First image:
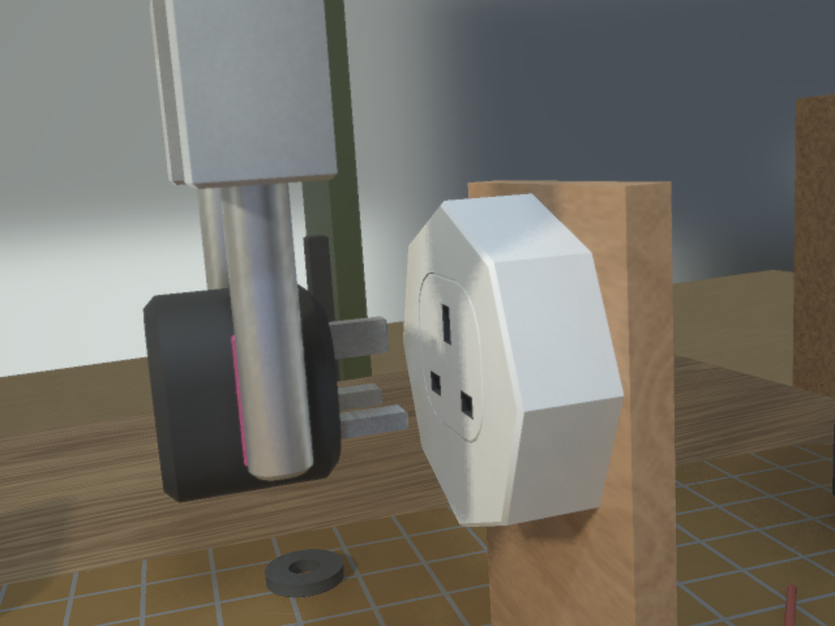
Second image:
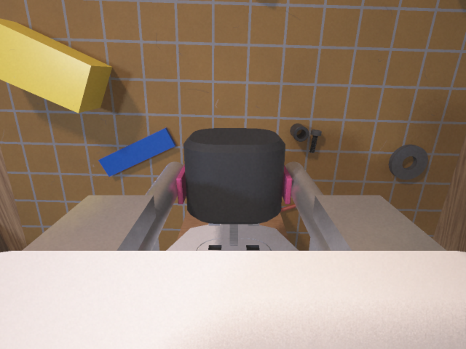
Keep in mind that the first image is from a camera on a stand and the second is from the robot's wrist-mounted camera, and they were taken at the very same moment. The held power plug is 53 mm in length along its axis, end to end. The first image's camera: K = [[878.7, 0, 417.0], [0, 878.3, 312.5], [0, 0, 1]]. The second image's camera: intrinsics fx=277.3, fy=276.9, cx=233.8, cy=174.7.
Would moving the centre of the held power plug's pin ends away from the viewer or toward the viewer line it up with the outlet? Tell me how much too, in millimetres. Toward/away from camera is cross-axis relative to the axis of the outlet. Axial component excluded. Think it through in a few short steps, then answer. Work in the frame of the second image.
The second image: leading end at (233, 233), outlet at (233, 257)
The first image: leading end at (388, 365), outlet at (448, 355)
Let g be the gap along the axis, d the offset away from the second image's camera, and s the offset to the right in the second image
s ≈ 0.0 mm
In the second image it looks 12.3 mm out along the axis: 0.8 g + 0.6 d = 12.3
In the first image it looks 0.5 mm across the axis (down is positive): 0.97 d - 0.23 s = 0.5
Solving: g = 15.0 mm, d = 0.5 mm
So: toward, 0.5 mm
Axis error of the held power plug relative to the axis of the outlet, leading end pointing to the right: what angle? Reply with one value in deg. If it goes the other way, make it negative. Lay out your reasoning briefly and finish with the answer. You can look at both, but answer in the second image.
Leading end at (233, 233)
50 mm back along its center line: (234, 141)
If it were straight, that would be at (234, 141)
The difference has a component of 0.4 px to the right
At about 2.12 px/mm, that's 0.4 / 2.12 = 0.2 mm
Its rear end leans asin(0.2 / 50) = 0° that way
So: 0
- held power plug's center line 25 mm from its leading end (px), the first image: (282, 379)
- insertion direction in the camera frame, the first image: [0.95, -0.11, 0.29]
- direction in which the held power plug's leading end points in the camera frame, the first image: [0.95, -0.11, 0.29]
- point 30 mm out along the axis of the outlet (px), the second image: (234, 208)
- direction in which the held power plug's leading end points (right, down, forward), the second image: [-0.01, 0.94, 0.34]
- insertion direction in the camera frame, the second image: [0.00, 0.94, 0.34]
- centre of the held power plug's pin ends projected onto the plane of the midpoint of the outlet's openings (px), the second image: (233, 257)
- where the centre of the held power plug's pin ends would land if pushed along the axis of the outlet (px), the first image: (448, 357)
